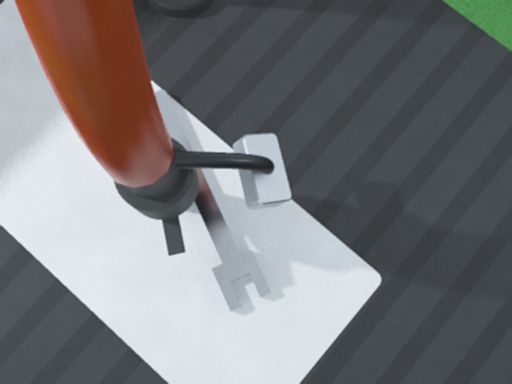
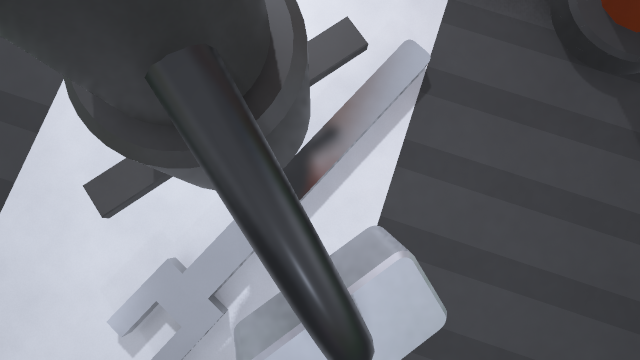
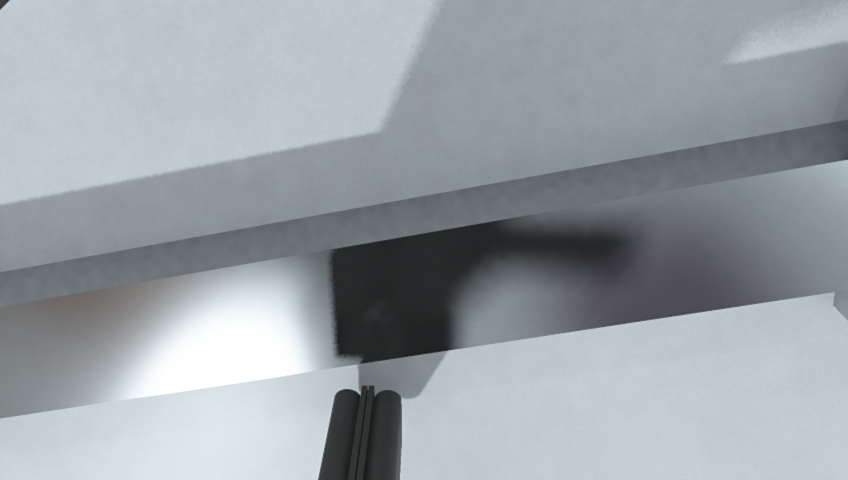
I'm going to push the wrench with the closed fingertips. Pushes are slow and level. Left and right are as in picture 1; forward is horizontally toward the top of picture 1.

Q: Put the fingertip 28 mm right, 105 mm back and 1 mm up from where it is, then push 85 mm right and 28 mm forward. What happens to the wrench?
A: It slides, and turns counterclockwise by about 25° (seen from above).
